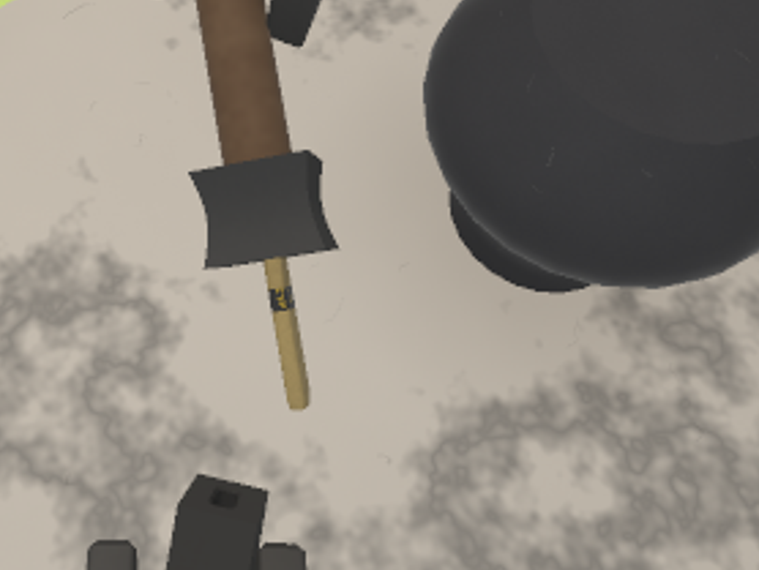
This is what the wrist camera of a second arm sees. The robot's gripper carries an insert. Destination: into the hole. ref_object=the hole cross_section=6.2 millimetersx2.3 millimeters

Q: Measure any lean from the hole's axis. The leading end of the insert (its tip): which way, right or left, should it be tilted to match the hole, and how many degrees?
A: Left, 20°
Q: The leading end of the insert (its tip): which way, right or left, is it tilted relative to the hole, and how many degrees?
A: Right, 20°
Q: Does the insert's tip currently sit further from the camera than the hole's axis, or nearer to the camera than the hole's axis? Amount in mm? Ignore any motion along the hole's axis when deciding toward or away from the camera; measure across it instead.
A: Further, 9.1 mm
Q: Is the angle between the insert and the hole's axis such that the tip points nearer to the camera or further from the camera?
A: Nearer
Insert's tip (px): [300, 407]
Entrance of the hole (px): [225, 497]
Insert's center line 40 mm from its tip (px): [241, 67]
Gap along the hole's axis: 8.8 mm
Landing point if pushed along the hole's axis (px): [287, 485]
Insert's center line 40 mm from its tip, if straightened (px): [359, 62]
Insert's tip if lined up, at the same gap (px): [240, 412]
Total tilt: 20 degrees
